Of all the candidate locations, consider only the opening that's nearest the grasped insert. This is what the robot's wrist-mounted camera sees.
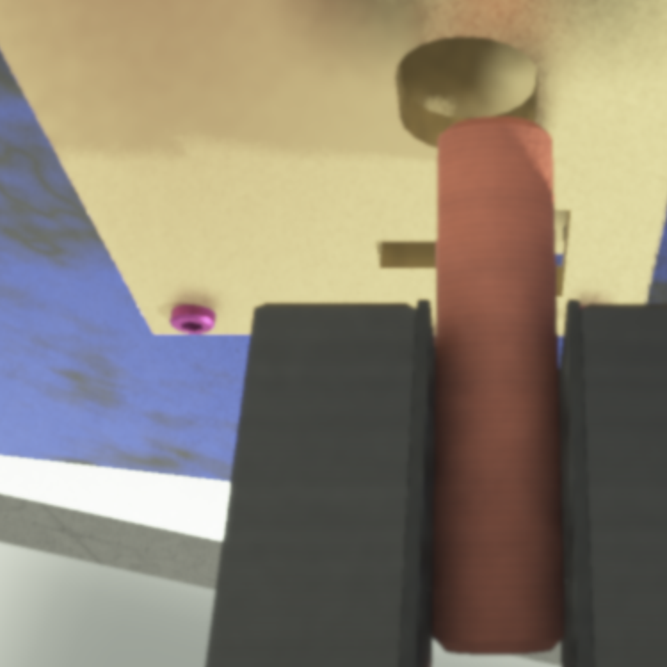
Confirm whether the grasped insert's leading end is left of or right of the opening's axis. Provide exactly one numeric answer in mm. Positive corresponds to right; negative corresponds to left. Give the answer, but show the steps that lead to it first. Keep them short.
Tip at [495, 140], opening at [467, 98]
Gap along the axis ≈ 1.8 mm
Pushed straight in, it lands at [495, 121]
Its miss has a component of 28.4 px right
Scale that way ≈ 13.01 px/mm
Offset = 28.4 / 13.01 = 2.2 mm
So: 2.2
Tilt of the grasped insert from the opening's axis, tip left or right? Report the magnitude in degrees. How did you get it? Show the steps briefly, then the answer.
Tip at [495, 140]
30 mm back along its center line: [498, 564]
If it were straight, that would be at [491, 549]
The difference has a component of 8.6 px right
At about 15.35 px/mm, that's 8.6 / 15.35 = 0.6 mm
Its back end leans asin(0.6 / 30) = 1° that way, so its tip points left
So: 1° left
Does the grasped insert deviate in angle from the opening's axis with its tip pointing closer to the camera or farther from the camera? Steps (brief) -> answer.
If it were straight, the grasped insert would be seen about 58° from end-on
It's seen about 73° from end-on
Its back end leans 73 - 58 = 15° farther from the camera, so its tip points closer to the camera
So: Closer
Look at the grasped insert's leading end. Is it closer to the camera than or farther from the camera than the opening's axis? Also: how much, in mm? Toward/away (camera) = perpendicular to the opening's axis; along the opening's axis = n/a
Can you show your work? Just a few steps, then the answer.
Tip at [495, 140], opening at [467, 98]
Gap along the axis ≈ 1.8 mm
Pushed straight in, it lands at [495, 121]
Its miss has a component of 22.5 px farther from the camera
Scale that way ≈ 7.23 px/mm
Offset = 22.5 / 7.23 = 3.1 mm
So: 3.1 mm farther
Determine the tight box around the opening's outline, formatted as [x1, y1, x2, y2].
[395, 36, 537, 152]
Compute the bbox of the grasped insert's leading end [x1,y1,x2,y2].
[448, 116, 541, 161]
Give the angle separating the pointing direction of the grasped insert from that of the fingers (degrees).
16
